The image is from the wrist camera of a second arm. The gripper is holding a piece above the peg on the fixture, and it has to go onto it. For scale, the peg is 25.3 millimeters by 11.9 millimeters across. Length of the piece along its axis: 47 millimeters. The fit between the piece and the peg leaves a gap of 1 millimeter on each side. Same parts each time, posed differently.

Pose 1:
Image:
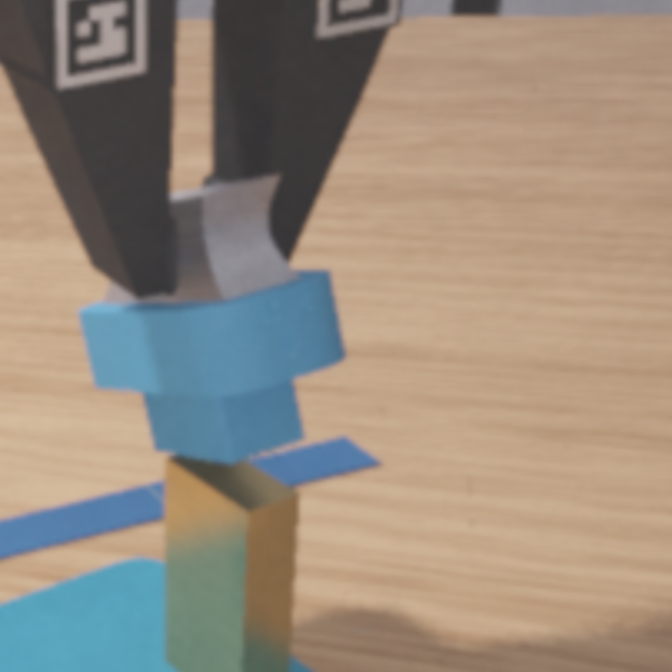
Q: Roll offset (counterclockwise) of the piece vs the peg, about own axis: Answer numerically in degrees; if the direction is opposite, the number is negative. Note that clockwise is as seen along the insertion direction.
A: -5

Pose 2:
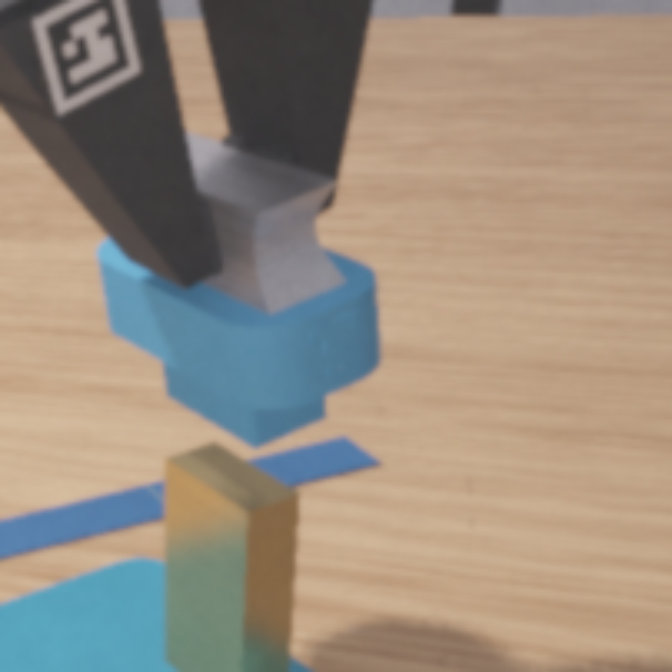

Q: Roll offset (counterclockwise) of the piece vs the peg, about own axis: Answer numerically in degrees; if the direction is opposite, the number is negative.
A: -3

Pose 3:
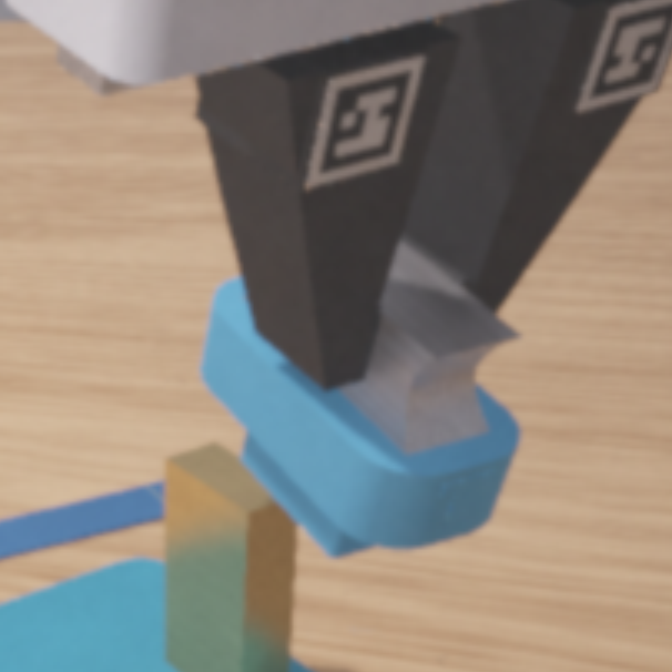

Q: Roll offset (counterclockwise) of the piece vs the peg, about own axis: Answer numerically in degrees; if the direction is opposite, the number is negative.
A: -5

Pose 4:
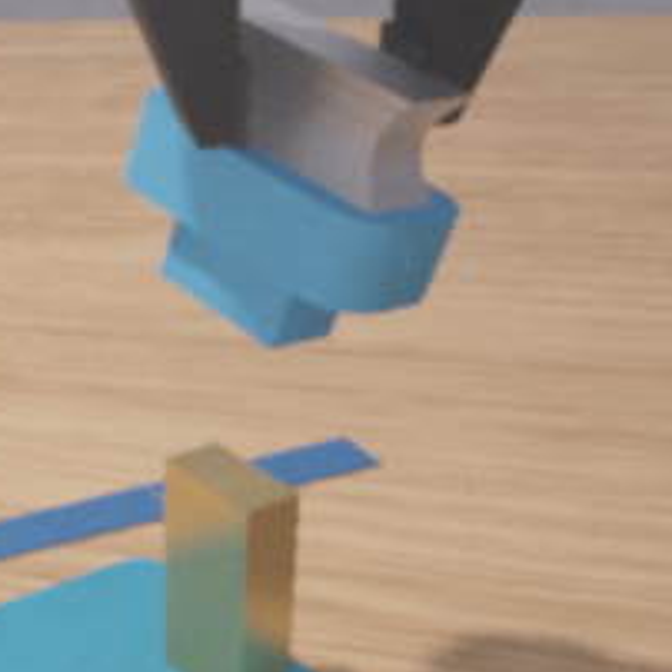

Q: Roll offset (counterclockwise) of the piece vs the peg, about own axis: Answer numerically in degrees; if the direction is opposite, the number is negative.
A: 8

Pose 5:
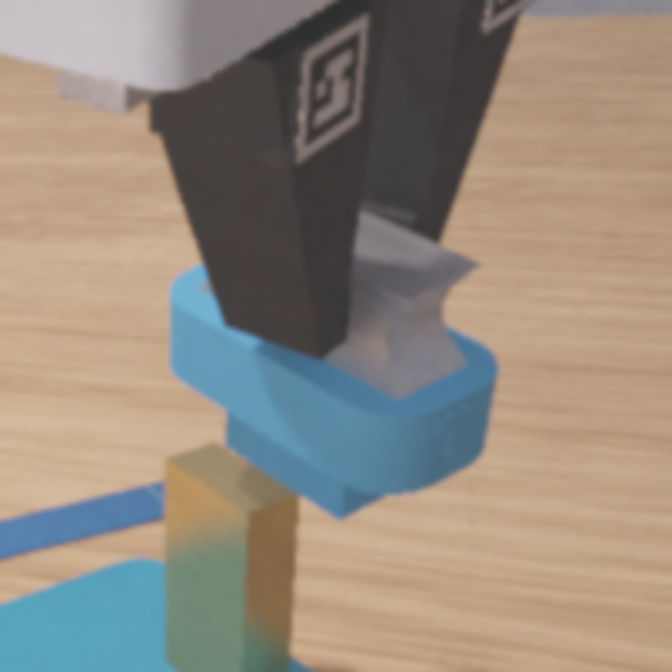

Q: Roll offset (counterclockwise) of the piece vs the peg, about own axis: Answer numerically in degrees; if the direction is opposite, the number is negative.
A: 5

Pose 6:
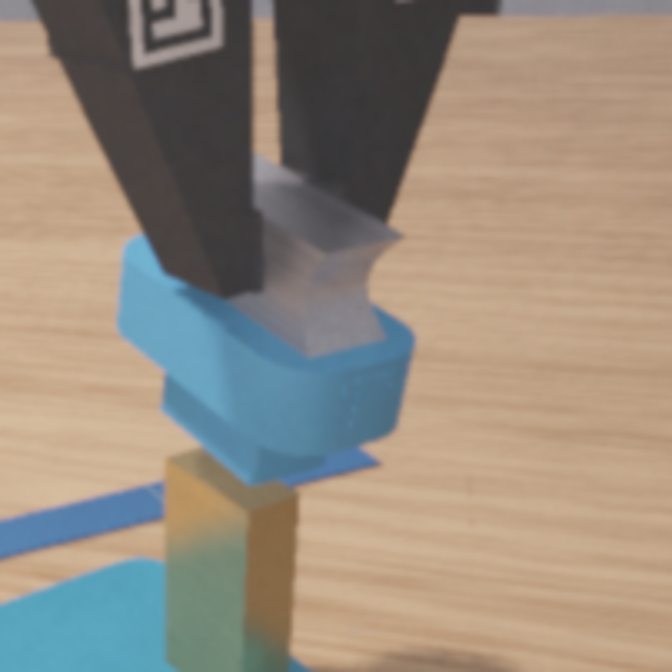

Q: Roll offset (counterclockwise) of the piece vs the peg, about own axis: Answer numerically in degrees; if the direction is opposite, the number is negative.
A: -2

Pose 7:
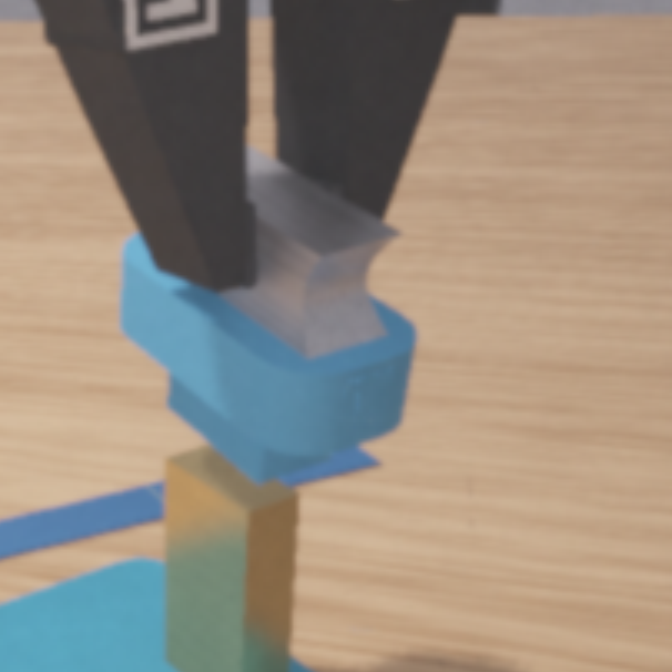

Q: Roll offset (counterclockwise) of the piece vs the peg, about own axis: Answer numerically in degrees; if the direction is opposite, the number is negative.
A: -3

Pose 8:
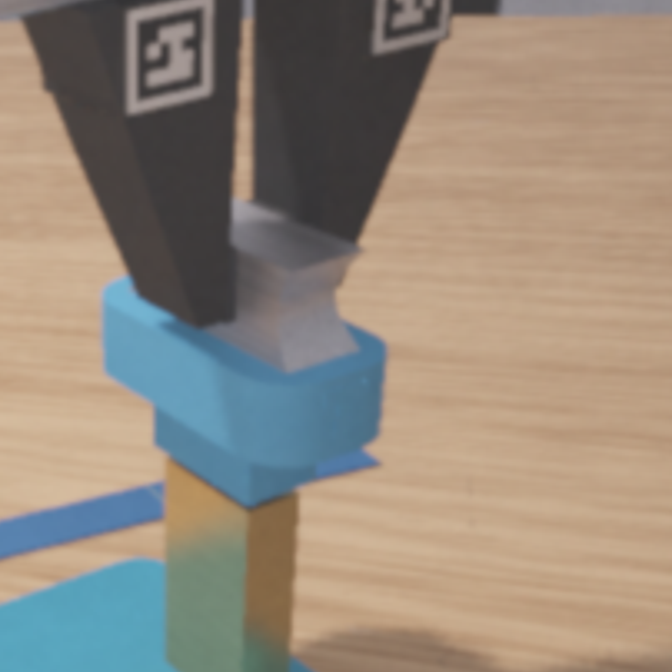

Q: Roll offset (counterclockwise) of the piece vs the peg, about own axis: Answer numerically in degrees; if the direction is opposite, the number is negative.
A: 0
